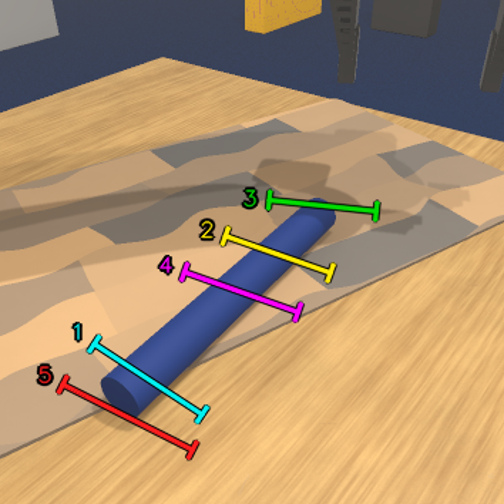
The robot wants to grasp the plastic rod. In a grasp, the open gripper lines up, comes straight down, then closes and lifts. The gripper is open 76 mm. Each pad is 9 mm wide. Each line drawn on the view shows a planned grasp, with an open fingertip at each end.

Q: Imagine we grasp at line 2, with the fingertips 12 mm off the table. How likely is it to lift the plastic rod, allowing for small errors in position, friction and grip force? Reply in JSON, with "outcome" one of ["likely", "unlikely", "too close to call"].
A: {"outcome": "likely"}
